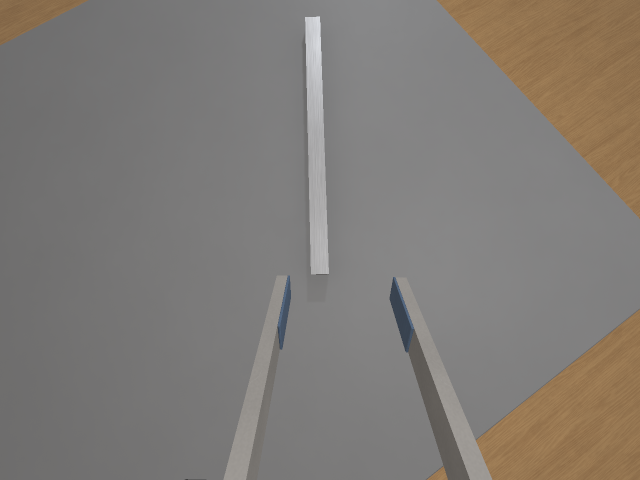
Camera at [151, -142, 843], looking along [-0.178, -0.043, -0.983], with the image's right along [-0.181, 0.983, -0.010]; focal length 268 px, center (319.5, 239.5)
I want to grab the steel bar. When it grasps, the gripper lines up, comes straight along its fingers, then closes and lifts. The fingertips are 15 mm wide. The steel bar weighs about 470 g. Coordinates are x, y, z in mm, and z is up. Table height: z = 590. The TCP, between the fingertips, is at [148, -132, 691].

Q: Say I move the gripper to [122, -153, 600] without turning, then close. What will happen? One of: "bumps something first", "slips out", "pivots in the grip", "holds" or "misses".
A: pivots in the grip

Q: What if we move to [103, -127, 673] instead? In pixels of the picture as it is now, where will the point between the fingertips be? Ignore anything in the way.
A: [358, 220]

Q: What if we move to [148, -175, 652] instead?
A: [277, 276]

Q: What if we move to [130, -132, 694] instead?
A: [346, 254]

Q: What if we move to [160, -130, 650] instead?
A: [336, 306]

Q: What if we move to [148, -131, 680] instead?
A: [342, 287]

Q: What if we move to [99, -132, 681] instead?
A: [352, 208]

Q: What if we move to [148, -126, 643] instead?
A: [345, 289]
